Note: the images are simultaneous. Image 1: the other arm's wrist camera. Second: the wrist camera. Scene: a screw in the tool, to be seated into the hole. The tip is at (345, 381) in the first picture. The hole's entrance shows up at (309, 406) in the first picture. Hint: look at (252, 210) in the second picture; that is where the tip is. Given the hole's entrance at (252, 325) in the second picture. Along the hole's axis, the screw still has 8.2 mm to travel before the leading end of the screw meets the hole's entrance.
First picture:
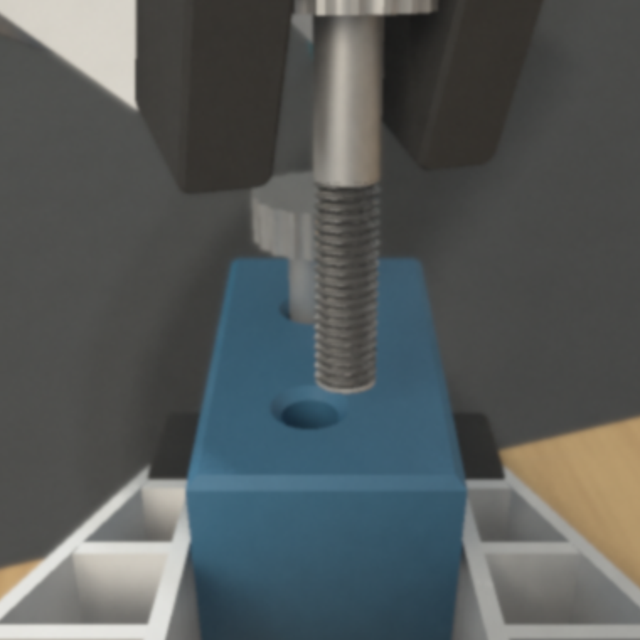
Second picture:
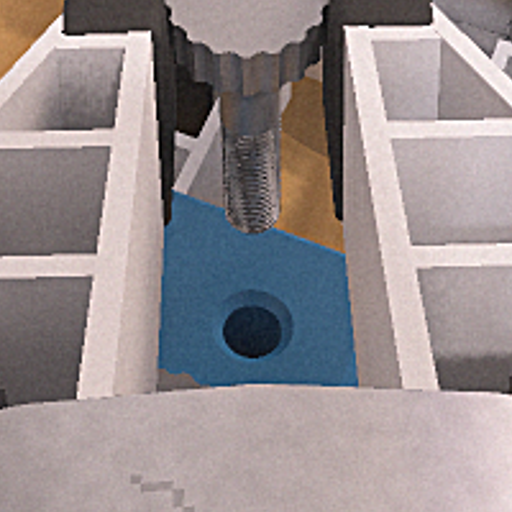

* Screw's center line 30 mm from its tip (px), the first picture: (347, 48)
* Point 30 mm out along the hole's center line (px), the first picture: (306, 130)
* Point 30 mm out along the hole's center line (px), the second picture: (264, 147)
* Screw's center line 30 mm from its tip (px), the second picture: (248, 46)
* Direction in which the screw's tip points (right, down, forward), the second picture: [0.02, 0.65, 0.76]
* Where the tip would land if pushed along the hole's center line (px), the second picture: (250, 254)
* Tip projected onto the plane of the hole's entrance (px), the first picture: (344, 450)
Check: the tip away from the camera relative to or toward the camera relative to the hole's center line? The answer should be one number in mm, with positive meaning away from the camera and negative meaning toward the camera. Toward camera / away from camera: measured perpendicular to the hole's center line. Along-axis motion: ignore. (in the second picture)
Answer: 8.7
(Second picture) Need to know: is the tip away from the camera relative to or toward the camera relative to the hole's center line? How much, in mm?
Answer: Away, 8.7 mm
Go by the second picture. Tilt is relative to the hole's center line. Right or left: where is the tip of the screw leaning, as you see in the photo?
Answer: right
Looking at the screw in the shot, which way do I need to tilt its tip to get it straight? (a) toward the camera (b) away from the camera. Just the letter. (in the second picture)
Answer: a
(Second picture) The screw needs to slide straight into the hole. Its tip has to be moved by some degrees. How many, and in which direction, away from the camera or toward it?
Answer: 7.1 degrees, toward the camera.
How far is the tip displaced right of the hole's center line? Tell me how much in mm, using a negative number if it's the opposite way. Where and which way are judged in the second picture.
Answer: -0.7
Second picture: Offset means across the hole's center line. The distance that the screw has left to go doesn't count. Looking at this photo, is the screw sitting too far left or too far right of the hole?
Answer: It's sitting too far left.
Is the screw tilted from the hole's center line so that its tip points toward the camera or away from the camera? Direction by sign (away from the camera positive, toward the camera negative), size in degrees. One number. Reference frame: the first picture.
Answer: -7.4
